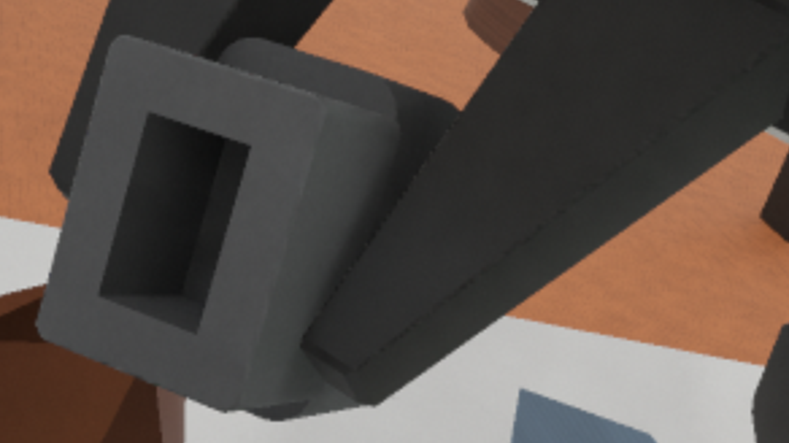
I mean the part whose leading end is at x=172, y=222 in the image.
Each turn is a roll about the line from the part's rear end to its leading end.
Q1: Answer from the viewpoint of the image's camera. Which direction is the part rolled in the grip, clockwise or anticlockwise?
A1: anticlockwise
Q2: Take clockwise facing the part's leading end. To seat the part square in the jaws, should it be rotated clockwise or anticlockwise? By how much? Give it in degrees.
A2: clockwise, 12°
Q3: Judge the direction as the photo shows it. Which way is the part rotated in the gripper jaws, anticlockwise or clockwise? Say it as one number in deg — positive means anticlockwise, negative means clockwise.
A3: 12
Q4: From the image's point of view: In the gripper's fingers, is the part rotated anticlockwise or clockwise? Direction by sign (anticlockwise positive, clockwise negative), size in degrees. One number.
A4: 12
